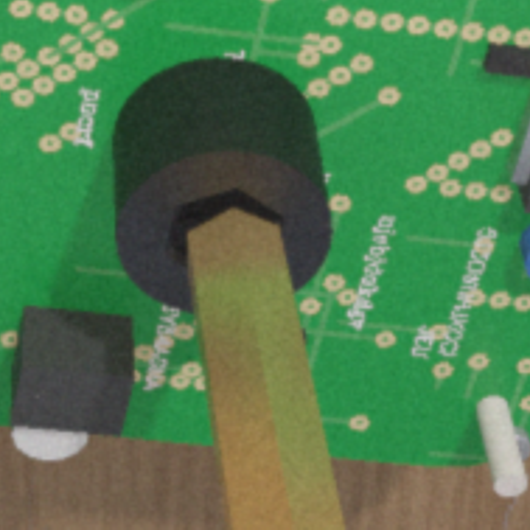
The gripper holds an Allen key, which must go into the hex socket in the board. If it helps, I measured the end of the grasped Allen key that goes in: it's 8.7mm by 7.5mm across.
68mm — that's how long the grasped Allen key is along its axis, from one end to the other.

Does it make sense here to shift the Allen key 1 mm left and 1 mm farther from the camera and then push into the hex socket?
Not yet. That move goes the wrong way. Swing the Allen key's rear end 3° left and 4° farther from the camera, pivoting on its tip. Twist it 11° clockwise, as seen from its rear end. Move the Allen key 1 mm left and 1 mm closer to the camera. Then slide it straight in.
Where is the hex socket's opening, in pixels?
[224, 236]
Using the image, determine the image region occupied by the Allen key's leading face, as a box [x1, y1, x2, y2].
[193, 211, 271, 280]
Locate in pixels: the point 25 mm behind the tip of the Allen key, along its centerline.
[278, 496]
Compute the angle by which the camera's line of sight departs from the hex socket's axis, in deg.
45°
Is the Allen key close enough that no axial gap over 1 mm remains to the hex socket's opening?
Yes
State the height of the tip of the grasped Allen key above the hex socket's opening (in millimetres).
0 mm
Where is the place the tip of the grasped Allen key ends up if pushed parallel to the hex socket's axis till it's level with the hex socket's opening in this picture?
[232, 242]
